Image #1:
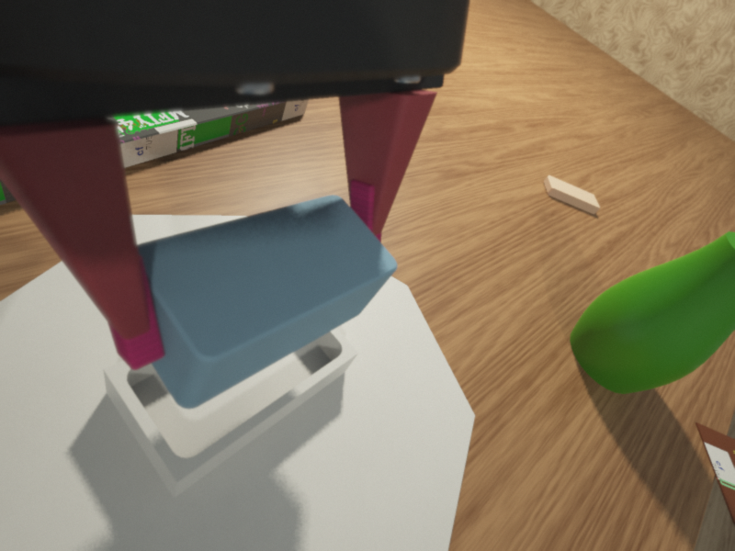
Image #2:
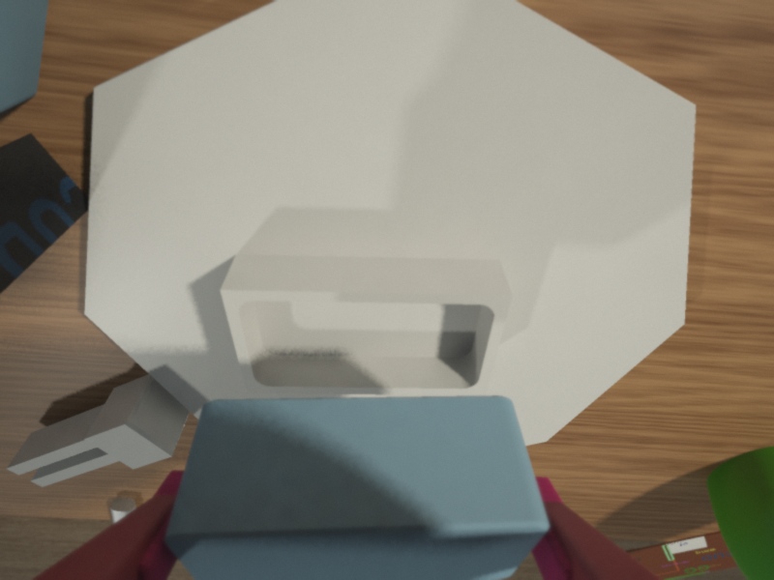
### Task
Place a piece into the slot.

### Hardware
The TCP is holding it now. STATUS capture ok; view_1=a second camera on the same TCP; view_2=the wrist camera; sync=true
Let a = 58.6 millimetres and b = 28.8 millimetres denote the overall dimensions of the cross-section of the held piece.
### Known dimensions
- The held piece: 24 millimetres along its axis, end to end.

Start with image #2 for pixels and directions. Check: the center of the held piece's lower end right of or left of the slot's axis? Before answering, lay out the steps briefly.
Leading end at (360, 434), slot at (367, 348)
Gap along the axis ≈ 25.5 mm
Pushed straight in, it lands at (364, 345)
Its miss has a component of 3.1 px left
Scale that way ≈ 3.97 px/mm
Offset = 3.1 / 3.97 = 0.8 mm
=> left
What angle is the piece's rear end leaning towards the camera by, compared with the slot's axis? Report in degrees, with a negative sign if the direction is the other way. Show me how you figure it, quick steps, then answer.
Leading end at (360, 434)
20 mm back along its center line: (361, 539)
If it were straight, that would be at (356, 536)
The difference has a component of 3.7 px farther from the camera
At about 2.49 px/mm, that's 3.7 / 2.49 = 1.5 mm
Its rear end leans asin(1.5 / 20) = 4° that way, so its leading end points closer to the camera
=> -4
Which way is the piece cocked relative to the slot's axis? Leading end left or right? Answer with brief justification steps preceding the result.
Leading end at (360, 434)
20 mm back along its center line: (361, 539)
If it were straight, that would be at (356, 536)
The difference has a component of 5.4 px right
At about 5.76 px/mm, that's 5.4 / 5.76 = 0.9 mm
Its rear end leans asin(0.9 / 20) = 3° that way, so its leading end points left
=> left
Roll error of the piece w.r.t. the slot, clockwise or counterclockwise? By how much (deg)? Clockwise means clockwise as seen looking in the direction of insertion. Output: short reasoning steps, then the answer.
Across its leading end, its midline runs from (218, 437) to (495, 432)
Matched to the slot, that would run from (219, 439) to (496, 430)
So it's rolled about 1° clockwise
=> clockwise, 1°
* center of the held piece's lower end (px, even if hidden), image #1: (259, 312)
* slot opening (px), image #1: (247, 360)
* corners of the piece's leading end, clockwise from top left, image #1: (122, 312), (309, 246), (361, 311), (184, 411)
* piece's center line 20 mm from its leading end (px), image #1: (282, 266)
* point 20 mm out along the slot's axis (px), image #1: (260, 324)
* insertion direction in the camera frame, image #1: [-0.37, 0.63, 0.69]
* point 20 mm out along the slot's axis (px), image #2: (365, 415)
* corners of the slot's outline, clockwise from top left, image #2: (235, 300), (497, 304), (476, 389), (256, 386)
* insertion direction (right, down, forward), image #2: [-0.01, -0.63, 0.78]
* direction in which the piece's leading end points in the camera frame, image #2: [-0.05, -0.68, 0.73]
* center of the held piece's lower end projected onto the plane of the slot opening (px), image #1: (243, 358)
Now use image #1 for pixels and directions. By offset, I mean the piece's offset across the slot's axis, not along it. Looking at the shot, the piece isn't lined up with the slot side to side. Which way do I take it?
Right
